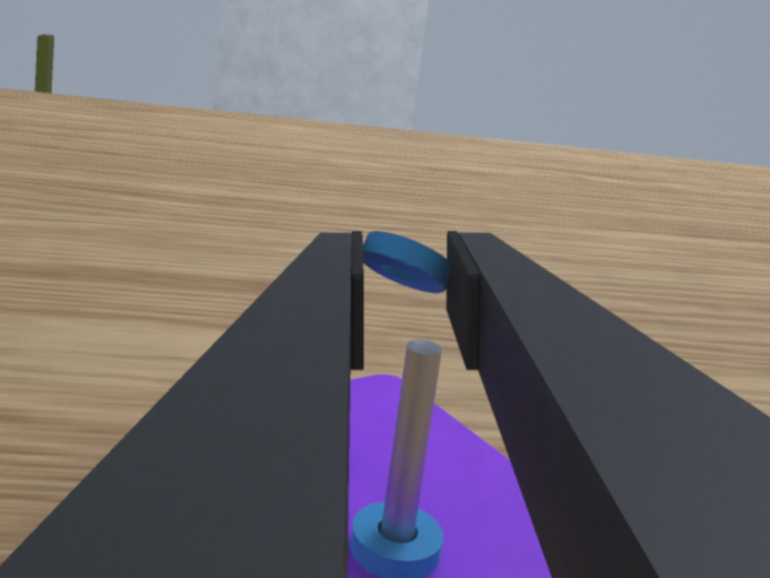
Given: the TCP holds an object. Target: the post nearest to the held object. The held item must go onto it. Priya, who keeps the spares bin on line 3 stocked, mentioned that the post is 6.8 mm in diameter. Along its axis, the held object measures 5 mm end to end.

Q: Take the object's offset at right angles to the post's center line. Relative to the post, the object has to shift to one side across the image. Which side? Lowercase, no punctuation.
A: right
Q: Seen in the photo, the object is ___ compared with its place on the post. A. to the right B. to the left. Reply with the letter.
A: B
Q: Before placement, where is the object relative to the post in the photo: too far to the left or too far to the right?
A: It's too far to the left.
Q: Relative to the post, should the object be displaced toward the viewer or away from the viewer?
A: Toward the viewer
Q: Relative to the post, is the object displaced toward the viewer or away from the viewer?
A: Away from the viewer
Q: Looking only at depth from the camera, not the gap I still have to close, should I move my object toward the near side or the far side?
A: Toward the near side.
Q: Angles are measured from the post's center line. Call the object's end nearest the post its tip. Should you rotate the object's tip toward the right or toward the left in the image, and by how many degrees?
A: Toward the right, 13°
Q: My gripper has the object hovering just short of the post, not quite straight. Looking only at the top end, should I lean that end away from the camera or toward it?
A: Toward the camera.
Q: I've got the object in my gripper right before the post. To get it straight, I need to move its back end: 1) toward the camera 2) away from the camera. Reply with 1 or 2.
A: 1
